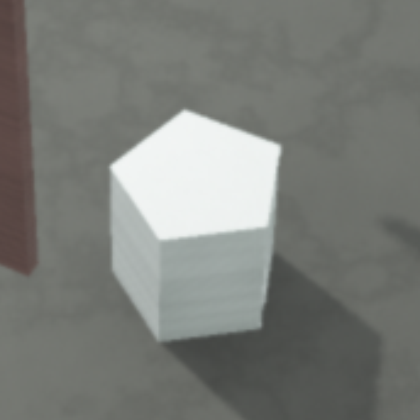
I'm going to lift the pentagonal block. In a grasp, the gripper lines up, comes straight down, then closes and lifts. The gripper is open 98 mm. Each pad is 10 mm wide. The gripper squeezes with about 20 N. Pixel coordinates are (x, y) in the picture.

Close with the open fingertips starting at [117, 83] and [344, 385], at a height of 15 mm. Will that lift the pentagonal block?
Yes.
